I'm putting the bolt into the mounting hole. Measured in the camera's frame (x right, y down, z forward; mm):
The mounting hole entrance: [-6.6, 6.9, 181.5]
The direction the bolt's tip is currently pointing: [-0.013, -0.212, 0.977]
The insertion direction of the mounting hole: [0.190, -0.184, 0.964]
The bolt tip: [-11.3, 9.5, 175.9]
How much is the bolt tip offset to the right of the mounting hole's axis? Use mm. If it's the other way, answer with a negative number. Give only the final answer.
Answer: -4

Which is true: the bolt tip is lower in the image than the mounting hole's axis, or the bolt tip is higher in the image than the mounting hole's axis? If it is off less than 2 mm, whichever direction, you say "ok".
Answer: ok

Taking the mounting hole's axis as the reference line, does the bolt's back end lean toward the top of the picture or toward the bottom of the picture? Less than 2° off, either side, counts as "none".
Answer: none

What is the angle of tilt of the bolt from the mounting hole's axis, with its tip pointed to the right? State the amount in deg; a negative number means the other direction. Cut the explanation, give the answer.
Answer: -11.7
